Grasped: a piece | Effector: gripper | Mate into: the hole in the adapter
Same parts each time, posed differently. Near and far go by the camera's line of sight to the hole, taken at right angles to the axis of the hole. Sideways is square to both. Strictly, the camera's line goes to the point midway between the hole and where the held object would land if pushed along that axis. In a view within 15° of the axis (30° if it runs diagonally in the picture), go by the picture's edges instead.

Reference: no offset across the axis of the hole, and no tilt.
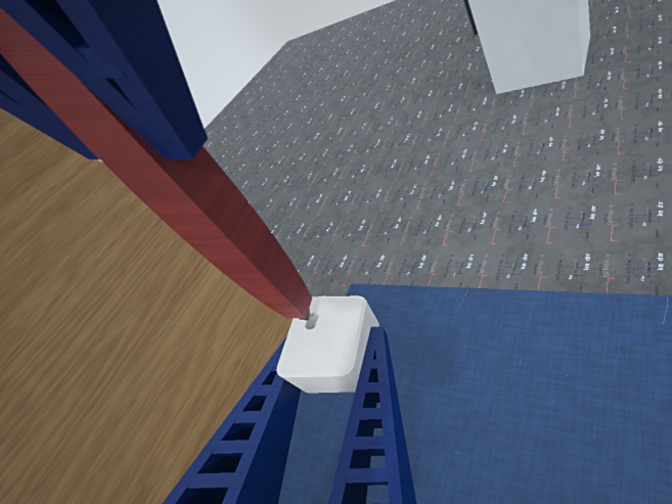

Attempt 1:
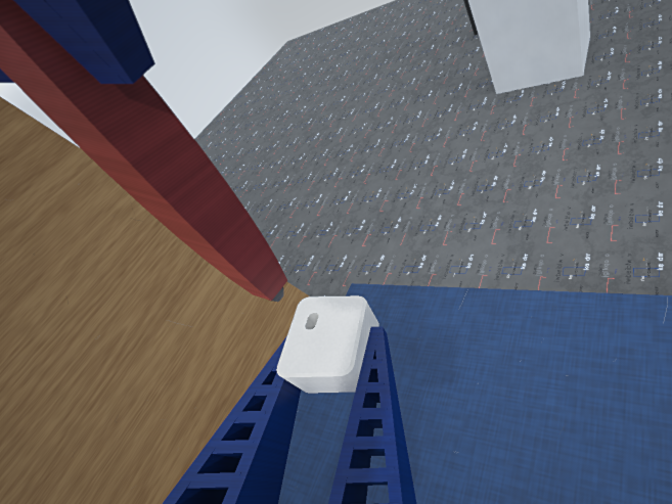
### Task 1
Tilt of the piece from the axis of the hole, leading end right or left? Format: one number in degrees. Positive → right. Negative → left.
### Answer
-1.7
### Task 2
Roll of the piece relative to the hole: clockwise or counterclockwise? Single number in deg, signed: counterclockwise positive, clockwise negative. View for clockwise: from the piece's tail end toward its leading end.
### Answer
-18.4
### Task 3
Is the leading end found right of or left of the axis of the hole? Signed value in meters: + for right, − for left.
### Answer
-0.0019
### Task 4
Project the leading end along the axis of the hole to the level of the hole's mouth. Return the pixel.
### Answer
[303, 321]
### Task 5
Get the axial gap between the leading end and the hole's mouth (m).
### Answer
0.0139 m

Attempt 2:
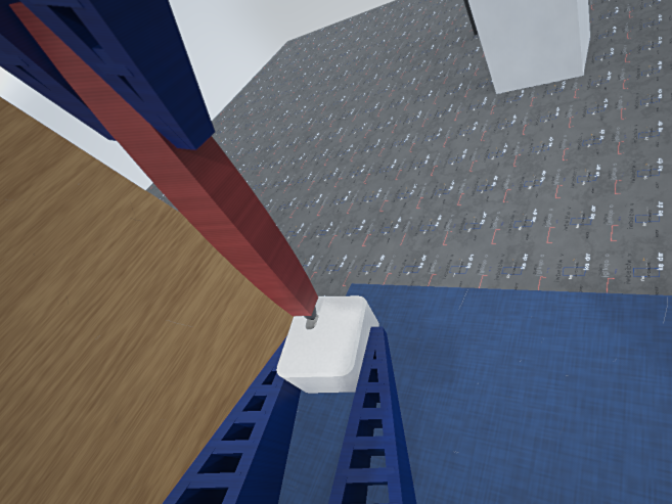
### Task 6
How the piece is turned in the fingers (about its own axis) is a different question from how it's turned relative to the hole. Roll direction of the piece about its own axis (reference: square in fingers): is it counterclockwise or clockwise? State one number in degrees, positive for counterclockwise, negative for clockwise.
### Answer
9.1
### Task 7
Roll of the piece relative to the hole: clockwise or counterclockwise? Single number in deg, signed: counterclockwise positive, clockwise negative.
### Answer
-0.9
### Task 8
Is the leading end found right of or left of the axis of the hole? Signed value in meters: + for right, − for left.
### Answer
0.0013
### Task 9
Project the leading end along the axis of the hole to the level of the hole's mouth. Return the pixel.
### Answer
[315, 318]
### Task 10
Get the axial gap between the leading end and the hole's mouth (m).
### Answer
0.0012 m

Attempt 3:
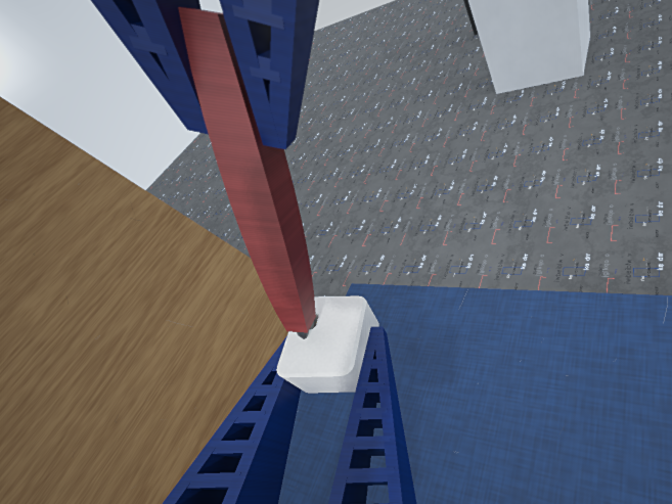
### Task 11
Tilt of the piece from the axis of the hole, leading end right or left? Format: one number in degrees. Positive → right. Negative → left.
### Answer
-19.4
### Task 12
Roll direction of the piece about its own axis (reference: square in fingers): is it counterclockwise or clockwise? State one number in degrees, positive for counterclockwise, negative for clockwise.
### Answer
-1.8
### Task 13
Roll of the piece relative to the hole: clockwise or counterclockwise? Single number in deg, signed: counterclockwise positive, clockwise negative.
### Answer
0.9
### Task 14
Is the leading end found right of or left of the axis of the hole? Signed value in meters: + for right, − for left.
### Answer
-0.0042
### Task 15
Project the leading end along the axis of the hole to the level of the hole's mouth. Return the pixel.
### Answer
[307, 337]
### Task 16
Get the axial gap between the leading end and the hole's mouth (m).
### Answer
0.0012 m

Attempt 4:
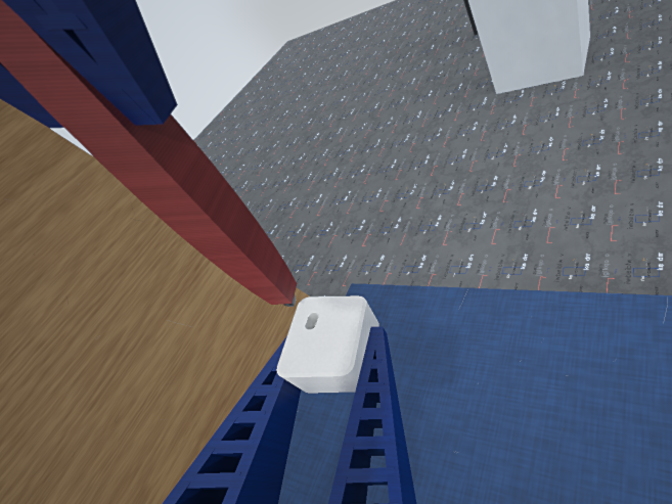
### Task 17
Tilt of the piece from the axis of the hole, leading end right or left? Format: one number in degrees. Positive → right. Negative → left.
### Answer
0.0
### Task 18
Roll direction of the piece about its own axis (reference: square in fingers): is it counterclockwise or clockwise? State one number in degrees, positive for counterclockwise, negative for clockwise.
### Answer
0.0
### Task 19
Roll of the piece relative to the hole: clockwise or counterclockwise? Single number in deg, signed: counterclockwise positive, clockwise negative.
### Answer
4.2
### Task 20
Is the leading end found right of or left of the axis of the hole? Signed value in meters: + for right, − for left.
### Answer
-0.0004
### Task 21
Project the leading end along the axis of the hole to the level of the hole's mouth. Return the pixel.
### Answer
[303, 314]
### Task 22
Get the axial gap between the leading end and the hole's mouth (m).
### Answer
0.0067 m

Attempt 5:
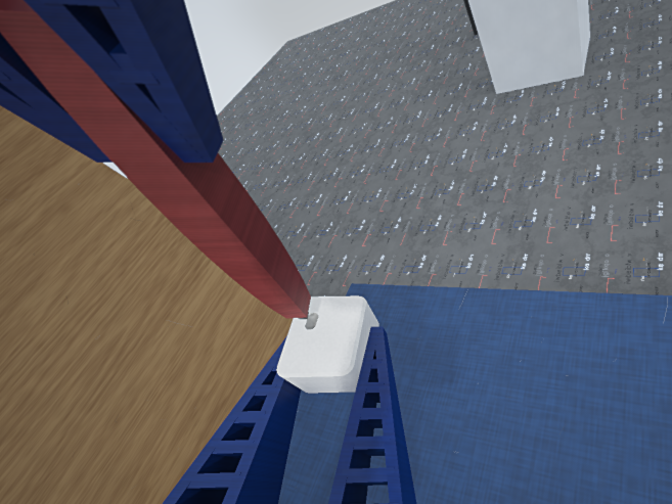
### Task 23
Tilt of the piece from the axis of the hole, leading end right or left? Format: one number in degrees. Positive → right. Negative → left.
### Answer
-1.3
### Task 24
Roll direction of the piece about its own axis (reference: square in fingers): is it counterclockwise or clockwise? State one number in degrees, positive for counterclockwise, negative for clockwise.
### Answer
0.1
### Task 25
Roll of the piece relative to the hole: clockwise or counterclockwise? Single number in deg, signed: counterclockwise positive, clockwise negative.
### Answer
4.5
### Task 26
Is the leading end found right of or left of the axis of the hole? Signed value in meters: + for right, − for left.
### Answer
-0.0001
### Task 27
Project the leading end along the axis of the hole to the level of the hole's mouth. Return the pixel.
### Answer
[311, 321]
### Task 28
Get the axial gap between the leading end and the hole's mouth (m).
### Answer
0.0038 m

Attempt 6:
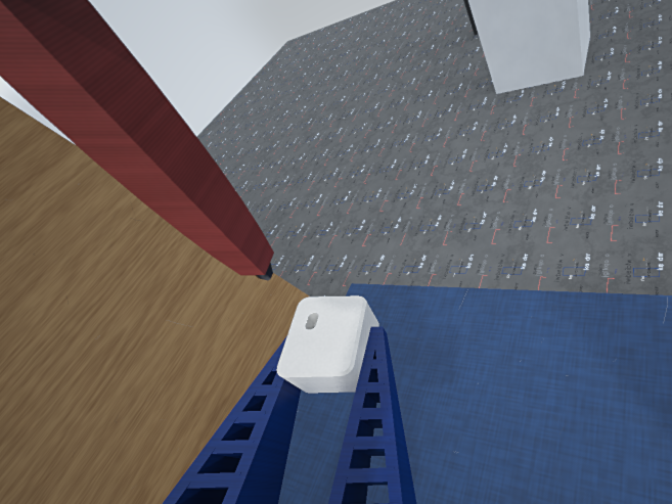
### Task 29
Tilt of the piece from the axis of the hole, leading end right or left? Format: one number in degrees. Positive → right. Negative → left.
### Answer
0.0
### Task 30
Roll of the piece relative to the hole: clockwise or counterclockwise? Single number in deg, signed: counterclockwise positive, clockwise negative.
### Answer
0.0
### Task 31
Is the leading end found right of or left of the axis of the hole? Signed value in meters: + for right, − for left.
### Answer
-0.0001
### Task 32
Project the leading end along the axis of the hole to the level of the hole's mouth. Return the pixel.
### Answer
[311, 321]
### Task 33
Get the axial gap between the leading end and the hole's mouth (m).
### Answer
0.0238 m

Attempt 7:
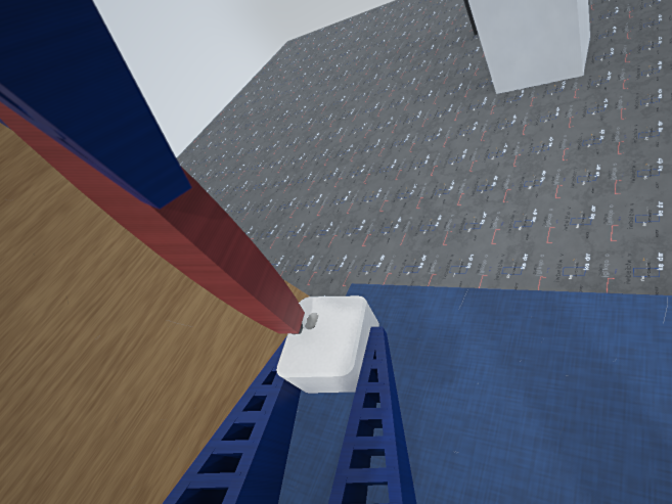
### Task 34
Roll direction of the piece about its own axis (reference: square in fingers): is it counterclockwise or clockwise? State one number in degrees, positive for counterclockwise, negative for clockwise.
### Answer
26.0
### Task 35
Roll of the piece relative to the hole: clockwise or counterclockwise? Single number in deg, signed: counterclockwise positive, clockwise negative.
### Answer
-0.7
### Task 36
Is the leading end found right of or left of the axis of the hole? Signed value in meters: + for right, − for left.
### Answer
-0.0041
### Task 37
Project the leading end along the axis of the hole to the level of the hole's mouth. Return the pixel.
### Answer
[300, 330]
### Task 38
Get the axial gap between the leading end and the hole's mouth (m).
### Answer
0.0002 m
